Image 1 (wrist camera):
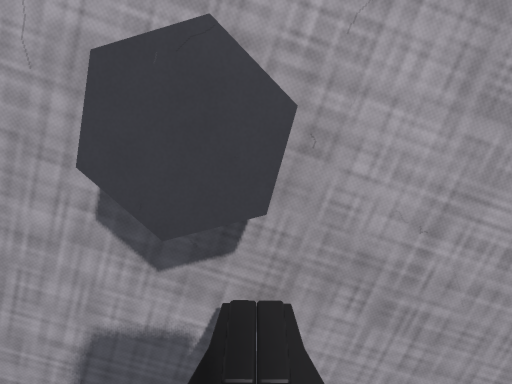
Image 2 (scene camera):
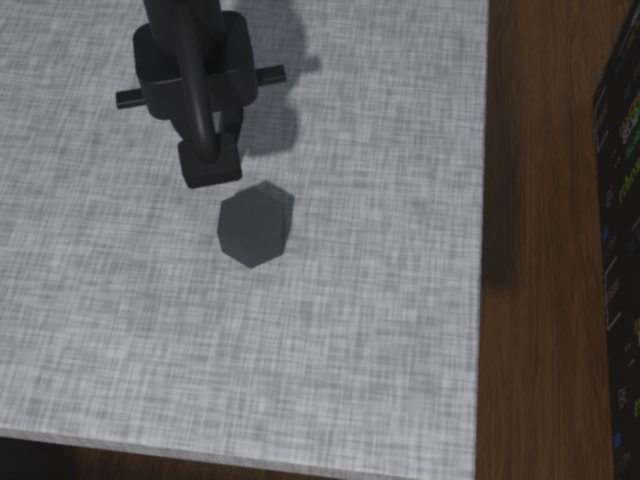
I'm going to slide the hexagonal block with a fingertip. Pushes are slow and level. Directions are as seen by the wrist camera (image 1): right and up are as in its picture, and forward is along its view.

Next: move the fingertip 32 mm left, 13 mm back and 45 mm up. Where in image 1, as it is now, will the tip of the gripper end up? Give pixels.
(146, 183)

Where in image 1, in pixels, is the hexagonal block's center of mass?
(194, 129)

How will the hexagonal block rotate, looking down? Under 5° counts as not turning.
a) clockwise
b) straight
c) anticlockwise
a
